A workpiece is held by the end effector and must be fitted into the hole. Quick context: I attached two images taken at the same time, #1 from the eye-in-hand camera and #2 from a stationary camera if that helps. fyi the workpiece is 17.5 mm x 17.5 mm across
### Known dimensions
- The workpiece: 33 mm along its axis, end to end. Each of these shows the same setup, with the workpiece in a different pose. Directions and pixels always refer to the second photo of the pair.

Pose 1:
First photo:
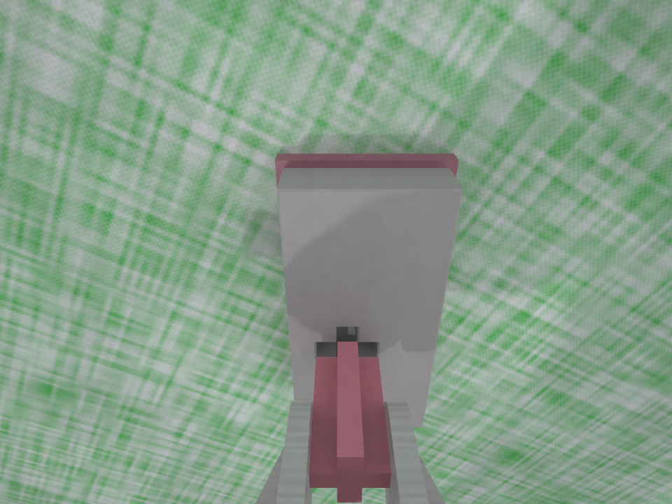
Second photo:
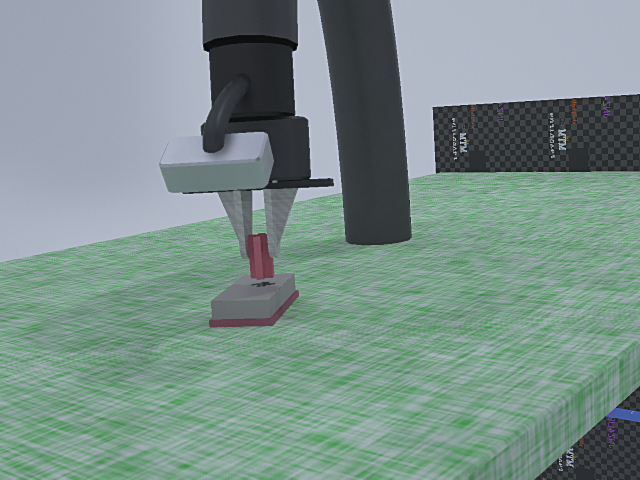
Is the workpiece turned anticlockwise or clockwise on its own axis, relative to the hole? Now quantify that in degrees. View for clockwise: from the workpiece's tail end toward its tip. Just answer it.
0°
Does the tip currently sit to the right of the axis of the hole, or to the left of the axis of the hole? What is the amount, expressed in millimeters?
0.0 mm
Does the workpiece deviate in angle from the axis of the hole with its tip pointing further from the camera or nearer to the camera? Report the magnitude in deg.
0°
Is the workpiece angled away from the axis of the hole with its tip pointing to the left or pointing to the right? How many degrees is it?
0°
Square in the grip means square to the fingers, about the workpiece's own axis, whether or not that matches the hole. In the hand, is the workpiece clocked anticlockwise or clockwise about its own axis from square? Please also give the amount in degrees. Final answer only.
0°
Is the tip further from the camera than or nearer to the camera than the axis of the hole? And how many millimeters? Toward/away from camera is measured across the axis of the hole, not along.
0.0 mm
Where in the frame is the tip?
[262, 277]

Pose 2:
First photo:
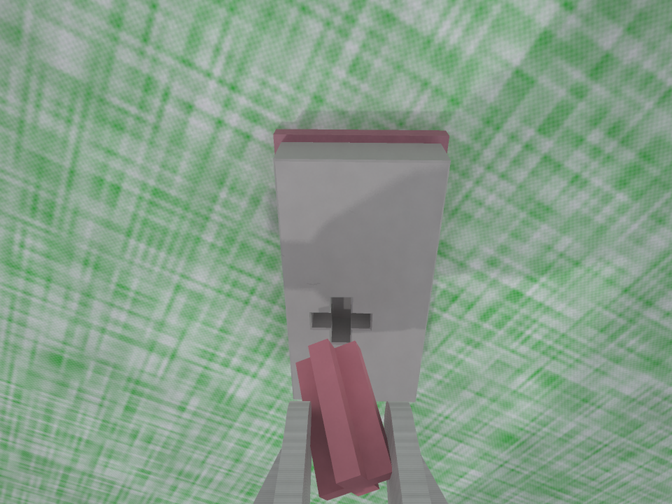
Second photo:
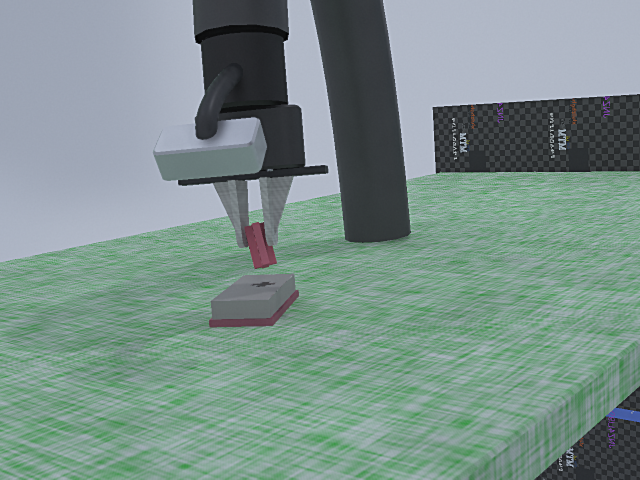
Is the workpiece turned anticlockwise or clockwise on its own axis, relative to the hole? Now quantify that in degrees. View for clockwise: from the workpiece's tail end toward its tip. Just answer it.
20° anticlockwise
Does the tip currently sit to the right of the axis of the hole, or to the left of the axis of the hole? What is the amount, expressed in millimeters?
3.0 mm right
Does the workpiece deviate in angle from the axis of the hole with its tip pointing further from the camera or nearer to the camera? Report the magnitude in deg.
19° nearer
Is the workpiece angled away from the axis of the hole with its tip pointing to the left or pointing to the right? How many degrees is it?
10° right
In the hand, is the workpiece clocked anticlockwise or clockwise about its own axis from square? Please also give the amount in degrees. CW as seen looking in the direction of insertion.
18° anticlockwise
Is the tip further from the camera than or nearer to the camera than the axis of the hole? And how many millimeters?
0.7 mm nearer
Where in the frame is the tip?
[265, 265]
